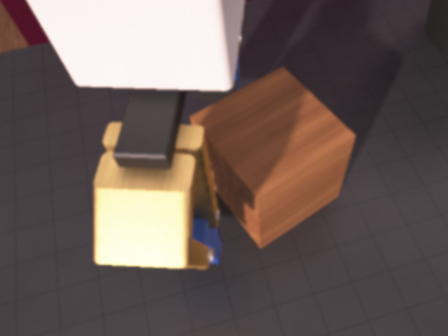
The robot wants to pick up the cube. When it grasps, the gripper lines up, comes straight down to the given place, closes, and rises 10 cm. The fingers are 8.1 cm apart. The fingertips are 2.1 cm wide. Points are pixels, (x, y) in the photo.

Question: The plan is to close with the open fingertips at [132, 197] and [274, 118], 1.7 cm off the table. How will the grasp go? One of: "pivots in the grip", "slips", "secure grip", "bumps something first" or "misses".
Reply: bumps something first
